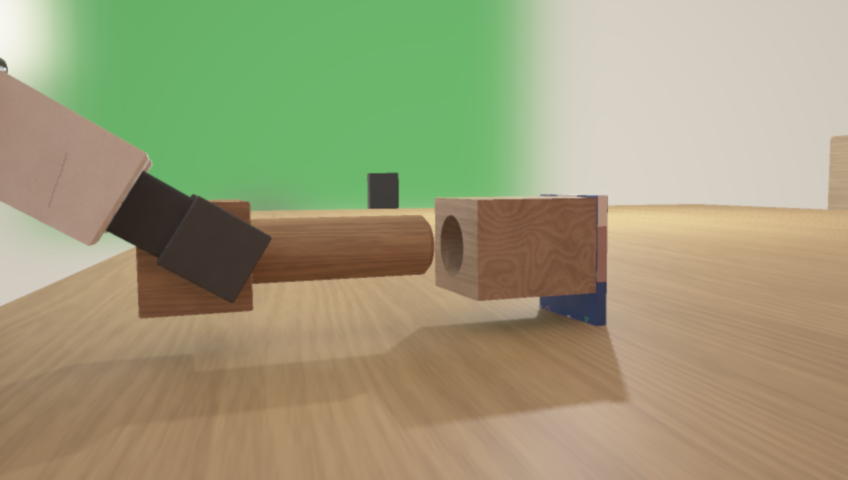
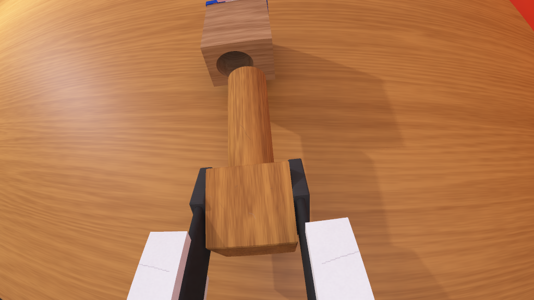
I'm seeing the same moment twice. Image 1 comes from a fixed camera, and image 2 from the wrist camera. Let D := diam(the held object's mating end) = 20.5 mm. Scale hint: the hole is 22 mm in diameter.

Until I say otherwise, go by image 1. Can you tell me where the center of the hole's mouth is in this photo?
(451, 245)
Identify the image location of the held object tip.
(425, 244)
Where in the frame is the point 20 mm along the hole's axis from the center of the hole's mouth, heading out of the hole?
(398, 247)
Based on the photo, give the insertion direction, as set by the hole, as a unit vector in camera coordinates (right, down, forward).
[0.94, -0.04, 0.35]
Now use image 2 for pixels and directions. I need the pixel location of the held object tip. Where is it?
(246, 76)
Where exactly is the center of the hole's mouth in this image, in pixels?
(234, 64)
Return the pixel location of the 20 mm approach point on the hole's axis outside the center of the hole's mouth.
(235, 90)
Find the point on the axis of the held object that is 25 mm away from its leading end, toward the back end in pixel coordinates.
(248, 113)
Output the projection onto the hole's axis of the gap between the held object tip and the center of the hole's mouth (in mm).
12.3
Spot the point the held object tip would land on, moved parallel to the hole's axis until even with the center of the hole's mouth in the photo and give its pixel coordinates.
(246, 61)
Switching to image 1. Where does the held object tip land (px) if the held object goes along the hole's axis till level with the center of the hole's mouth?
(458, 243)
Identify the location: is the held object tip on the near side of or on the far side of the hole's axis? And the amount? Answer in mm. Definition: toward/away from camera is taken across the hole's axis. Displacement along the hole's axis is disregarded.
7.0 mm to the near side
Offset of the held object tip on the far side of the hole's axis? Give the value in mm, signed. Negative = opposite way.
-7.0
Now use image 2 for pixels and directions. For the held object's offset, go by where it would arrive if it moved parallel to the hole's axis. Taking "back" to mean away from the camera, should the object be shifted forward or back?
back
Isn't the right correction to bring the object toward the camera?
No
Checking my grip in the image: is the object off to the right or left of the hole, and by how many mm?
Right, 6.7 mm
